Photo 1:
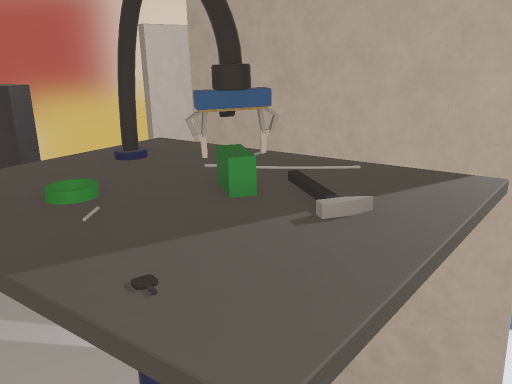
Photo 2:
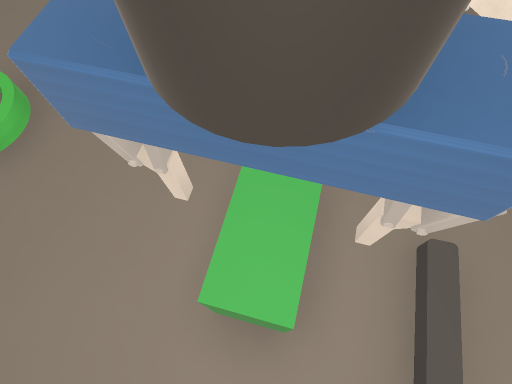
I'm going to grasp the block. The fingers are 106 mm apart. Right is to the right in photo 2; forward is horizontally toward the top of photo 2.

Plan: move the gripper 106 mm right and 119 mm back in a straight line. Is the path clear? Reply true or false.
false
